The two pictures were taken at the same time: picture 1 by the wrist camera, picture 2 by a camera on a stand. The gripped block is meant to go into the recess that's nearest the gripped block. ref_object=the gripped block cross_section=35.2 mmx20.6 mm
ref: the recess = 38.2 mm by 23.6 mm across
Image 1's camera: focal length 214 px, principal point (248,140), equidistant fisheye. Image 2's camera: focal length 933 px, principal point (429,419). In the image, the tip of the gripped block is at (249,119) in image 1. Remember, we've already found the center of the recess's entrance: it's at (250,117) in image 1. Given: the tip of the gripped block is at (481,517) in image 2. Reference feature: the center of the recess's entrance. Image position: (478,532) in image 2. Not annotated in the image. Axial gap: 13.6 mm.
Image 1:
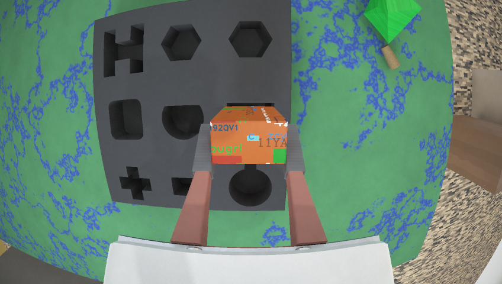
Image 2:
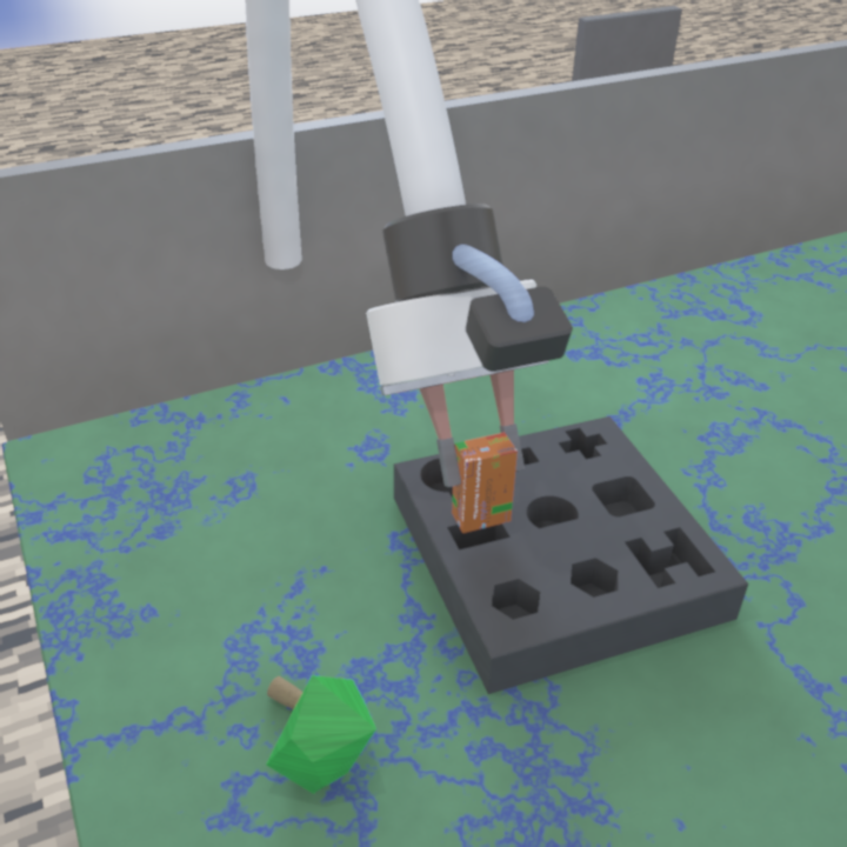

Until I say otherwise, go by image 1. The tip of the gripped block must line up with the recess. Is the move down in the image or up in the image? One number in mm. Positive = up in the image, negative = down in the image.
-0.2

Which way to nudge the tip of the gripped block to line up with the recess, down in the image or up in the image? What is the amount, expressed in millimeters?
down, 0.2 mm
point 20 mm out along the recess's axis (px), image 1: (250,121)
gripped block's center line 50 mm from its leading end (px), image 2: (485,462)

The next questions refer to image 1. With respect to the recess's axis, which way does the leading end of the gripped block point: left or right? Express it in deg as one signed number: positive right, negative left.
0
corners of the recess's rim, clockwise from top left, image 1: (226,103), (274,103), (273,131), (227,131)
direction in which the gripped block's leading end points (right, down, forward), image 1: [0.00, -0.26, 0.96]
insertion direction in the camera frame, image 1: [0.00, -0.26, 0.97]
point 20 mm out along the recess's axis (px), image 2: (479,511)
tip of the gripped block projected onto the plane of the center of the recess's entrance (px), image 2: (480,531)
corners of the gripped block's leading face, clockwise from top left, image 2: (453,514), (498,503), (509,521), (463,532)
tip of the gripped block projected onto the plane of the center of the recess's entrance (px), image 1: (249,117)
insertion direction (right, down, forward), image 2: [-0.02, 0.79, 0.62]
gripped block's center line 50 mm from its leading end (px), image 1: (248,136)

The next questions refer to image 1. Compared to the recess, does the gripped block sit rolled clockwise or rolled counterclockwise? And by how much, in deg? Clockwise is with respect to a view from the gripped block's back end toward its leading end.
0°
